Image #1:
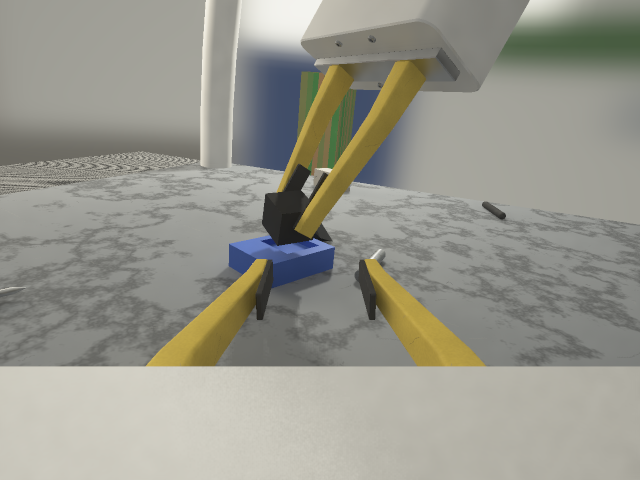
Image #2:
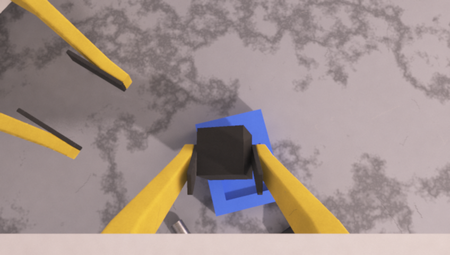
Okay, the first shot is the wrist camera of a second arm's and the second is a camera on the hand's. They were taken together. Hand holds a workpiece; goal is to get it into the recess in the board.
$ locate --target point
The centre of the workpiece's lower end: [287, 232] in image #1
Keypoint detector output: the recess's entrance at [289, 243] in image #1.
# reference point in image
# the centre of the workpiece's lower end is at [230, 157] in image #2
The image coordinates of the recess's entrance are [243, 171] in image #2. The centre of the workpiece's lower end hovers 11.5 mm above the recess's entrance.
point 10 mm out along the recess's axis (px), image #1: [290, 229]
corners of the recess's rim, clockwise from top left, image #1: [260, 240], [291, 233], [319, 245], [287, 253]
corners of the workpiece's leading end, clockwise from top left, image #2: [210, 137], [252, 135], [252, 179], [209, 180]
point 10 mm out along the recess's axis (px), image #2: [244, 169]
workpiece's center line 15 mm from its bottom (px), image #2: [223, 153]
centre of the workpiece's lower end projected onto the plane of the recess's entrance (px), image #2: [230, 160]
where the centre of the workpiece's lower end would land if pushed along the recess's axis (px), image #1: [286, 248]
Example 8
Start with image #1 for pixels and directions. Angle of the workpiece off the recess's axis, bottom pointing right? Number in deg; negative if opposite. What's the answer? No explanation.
-5
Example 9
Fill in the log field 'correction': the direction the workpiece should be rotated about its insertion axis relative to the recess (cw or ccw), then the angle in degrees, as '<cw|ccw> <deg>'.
ccw 14
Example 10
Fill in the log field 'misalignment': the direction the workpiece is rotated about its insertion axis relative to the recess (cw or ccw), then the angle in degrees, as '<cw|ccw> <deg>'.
cw 14
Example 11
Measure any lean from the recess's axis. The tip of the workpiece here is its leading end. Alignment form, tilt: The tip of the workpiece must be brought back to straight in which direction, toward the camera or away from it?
The tip must be brought back 15° toward the camera.
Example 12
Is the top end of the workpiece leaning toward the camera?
Yes
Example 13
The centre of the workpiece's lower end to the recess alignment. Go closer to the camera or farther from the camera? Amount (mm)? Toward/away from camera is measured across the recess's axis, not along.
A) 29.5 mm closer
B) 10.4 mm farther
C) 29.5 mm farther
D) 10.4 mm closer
B
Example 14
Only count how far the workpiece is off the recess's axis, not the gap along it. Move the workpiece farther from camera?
Yes
